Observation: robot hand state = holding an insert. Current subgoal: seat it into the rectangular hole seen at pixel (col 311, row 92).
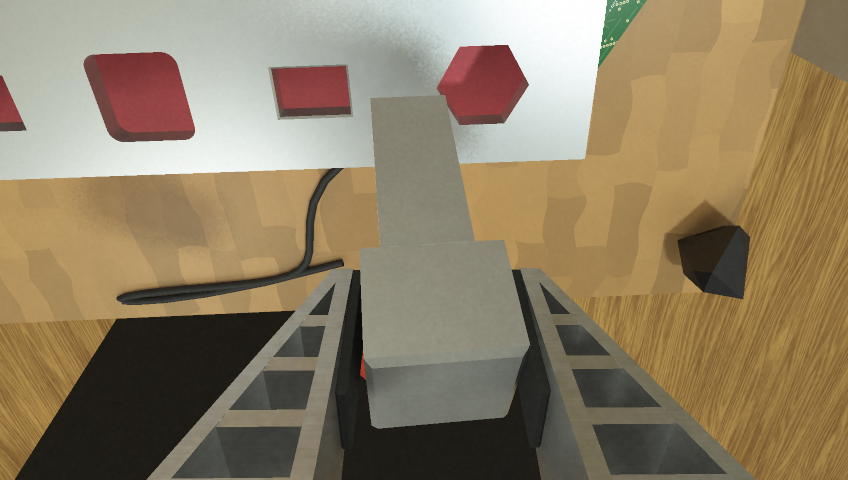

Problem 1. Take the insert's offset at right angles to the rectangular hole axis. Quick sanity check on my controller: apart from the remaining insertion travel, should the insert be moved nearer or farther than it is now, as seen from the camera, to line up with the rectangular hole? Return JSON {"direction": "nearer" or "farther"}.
{"direction": "farther"}
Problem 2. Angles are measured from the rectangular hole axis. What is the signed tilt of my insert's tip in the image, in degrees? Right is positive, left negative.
-9°
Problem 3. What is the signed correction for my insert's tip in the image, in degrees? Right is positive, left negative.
9°
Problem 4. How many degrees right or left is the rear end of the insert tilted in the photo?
9° right.
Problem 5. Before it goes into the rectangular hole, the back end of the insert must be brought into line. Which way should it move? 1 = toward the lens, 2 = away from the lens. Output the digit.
1
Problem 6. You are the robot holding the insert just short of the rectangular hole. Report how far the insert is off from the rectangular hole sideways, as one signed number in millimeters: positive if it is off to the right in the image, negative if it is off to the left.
+22 mm
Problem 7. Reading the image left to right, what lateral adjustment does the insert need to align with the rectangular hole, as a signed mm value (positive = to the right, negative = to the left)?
-22 mm
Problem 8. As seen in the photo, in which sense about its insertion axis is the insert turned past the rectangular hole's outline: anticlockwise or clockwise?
clockwise
